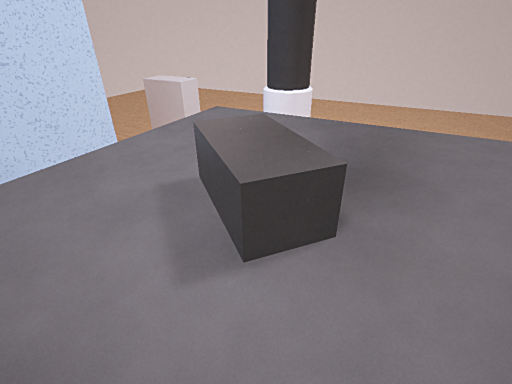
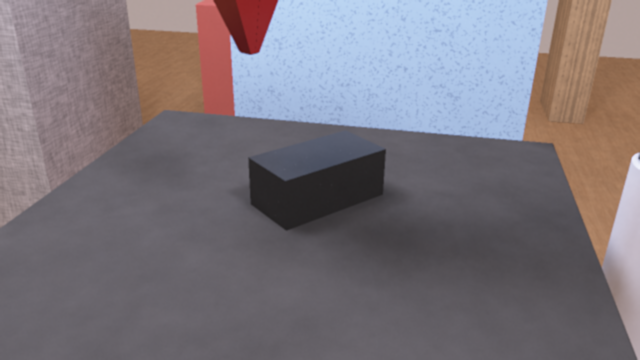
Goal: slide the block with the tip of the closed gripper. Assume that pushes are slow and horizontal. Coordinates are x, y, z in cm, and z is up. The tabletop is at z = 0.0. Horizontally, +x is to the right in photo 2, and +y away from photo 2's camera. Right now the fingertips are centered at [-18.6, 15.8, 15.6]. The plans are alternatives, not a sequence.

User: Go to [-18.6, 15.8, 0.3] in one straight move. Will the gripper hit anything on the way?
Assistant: Yes.

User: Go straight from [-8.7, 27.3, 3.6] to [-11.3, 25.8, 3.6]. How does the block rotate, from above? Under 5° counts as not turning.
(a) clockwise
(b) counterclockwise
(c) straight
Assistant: b

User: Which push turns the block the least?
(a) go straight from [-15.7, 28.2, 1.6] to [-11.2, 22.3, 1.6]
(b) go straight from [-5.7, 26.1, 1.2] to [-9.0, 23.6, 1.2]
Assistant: (b)

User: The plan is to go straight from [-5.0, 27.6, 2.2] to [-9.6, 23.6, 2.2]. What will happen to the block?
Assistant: It slides along with almost no turn.

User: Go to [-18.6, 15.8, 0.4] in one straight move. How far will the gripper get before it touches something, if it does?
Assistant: About 12.5 cm

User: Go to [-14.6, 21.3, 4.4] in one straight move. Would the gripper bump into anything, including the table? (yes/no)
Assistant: yes
